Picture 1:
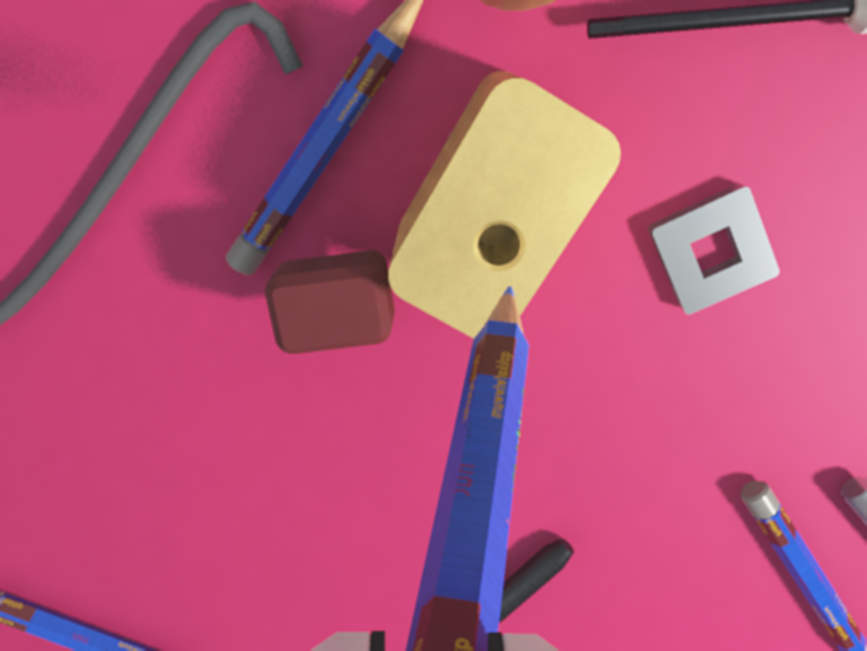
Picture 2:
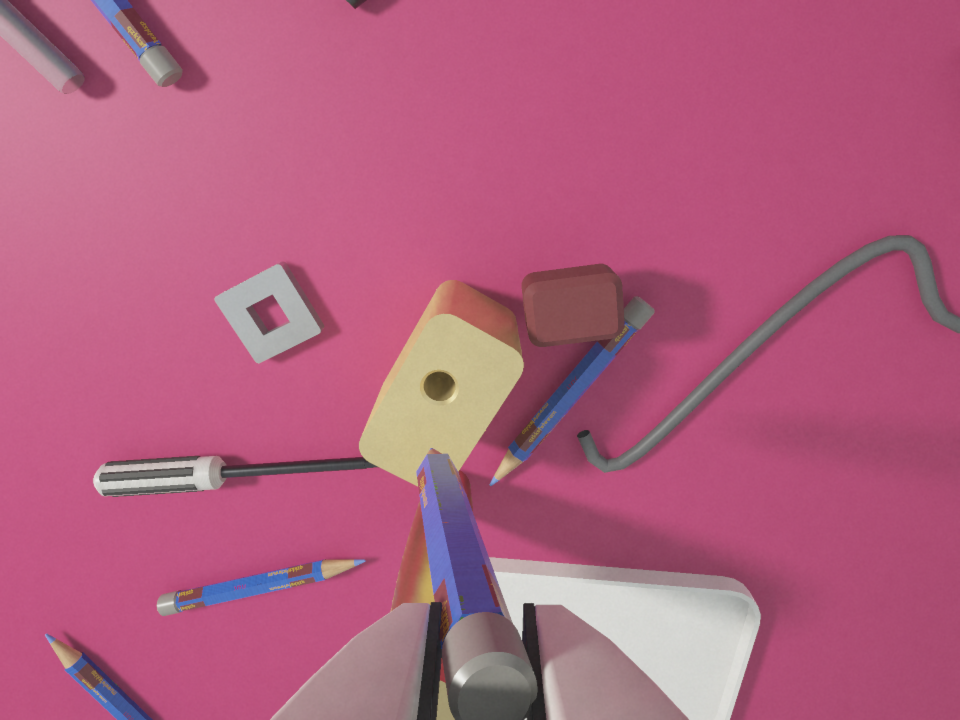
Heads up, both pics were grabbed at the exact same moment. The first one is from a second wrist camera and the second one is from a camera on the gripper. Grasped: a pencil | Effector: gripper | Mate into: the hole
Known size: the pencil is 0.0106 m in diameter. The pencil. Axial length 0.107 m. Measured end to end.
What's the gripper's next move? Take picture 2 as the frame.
Swing the pencil's rear end 6 degrees to the left and 14 degrees away from the viewer, pivoting on its leading end. Move the pencil 1 mm to the left and 1 mm toward the viewer. Then guide it straight in.
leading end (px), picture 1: (509, 288)
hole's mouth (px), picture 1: (499, 246)
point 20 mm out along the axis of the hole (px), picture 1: (505, 267)
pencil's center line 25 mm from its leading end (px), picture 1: (498, 355)
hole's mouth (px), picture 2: (439, 387)
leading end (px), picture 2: (431, 449)
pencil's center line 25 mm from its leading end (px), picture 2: (438, 477)
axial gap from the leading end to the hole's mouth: 42 mm
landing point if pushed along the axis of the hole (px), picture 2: (441, 392)
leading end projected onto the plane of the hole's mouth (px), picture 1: (496, 240)
